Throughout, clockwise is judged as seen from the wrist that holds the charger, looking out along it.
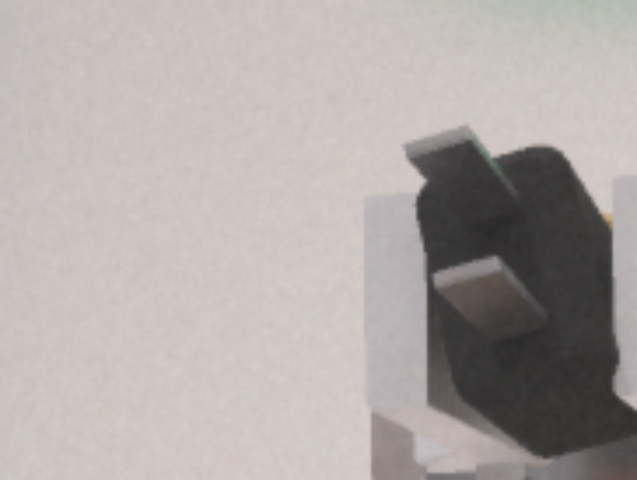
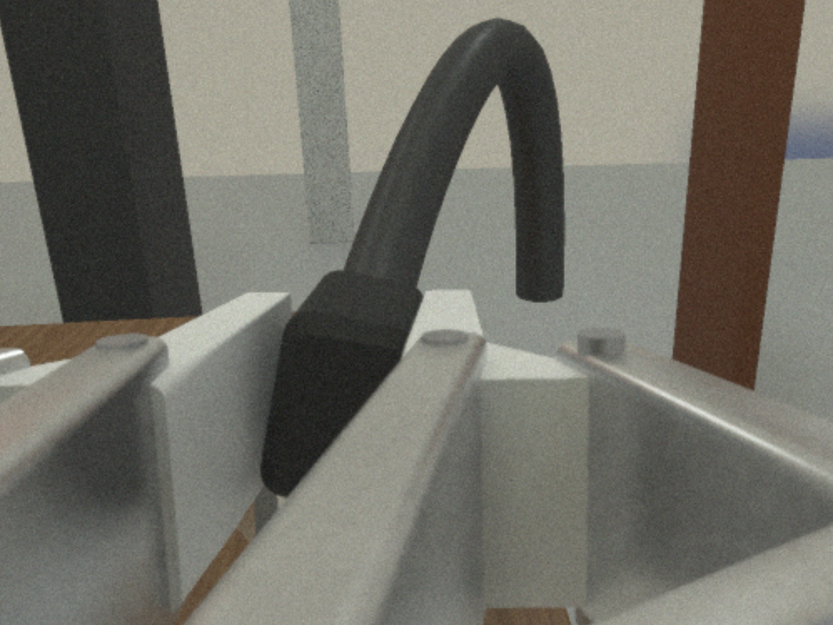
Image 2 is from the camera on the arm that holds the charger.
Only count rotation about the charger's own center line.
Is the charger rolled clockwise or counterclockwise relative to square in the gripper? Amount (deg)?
13° clockwise

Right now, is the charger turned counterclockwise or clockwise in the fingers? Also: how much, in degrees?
13° clockwise

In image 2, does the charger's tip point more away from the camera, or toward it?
Away
